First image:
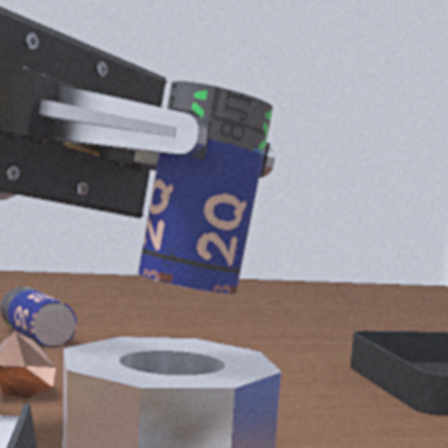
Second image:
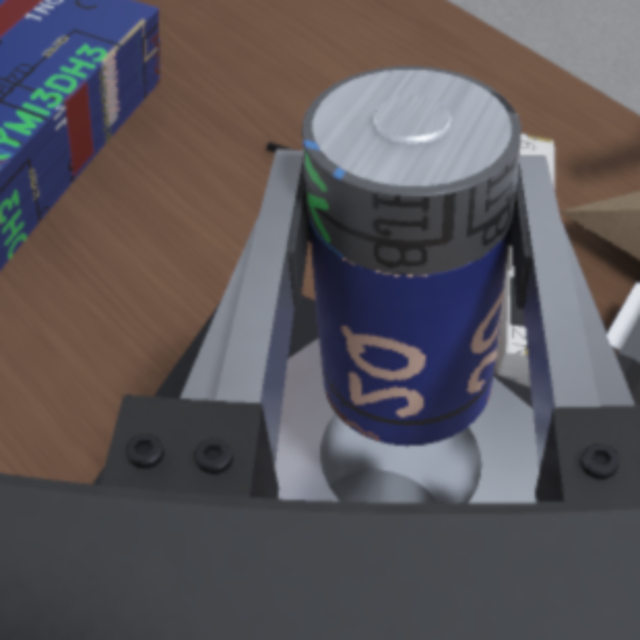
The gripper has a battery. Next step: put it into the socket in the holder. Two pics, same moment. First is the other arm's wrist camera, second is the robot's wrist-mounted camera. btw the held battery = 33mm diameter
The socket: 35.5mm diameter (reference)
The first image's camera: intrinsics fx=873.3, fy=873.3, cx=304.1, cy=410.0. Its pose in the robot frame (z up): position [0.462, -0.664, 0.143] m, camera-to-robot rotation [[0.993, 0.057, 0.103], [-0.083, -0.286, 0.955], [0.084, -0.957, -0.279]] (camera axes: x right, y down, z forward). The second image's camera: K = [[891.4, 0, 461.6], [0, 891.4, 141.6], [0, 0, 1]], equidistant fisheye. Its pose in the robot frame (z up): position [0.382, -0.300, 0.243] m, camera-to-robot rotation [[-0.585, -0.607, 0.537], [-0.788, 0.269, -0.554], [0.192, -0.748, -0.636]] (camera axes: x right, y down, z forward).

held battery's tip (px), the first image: [187, 284]
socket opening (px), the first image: [172, 362]
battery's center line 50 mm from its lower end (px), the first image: [216, 129]
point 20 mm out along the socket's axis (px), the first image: [174, 303]
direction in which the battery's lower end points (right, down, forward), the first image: [-0.21, 0.96, 0.19]
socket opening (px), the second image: [401, 456]
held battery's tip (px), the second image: [407, 377]
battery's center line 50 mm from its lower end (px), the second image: [410, 179]
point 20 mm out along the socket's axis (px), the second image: [415, 409]
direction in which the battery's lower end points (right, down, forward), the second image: [-0.05, 0.80, 0.60]
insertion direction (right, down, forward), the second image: [-0.19, 0.75, 0.64]
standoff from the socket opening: 27 mm
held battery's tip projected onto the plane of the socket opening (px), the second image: [390, 444]
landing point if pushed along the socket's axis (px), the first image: [183, 362]
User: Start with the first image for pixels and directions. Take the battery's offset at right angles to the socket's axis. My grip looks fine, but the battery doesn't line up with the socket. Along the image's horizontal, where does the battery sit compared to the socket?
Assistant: To the right of it.
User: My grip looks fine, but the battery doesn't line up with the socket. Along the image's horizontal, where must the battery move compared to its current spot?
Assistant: To the left of it.
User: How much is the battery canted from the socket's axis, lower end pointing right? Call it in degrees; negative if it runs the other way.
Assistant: -8
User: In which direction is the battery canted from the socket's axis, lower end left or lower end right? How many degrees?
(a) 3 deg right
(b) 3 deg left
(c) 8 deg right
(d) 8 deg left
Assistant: d
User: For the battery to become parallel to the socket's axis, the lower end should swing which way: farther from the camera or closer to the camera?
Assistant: farther
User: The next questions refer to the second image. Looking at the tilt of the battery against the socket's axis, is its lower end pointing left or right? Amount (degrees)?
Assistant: right, 9 deg
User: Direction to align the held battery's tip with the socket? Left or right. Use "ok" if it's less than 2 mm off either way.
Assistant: right
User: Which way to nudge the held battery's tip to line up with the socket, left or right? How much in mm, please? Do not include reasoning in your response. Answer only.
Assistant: right, 3 mm
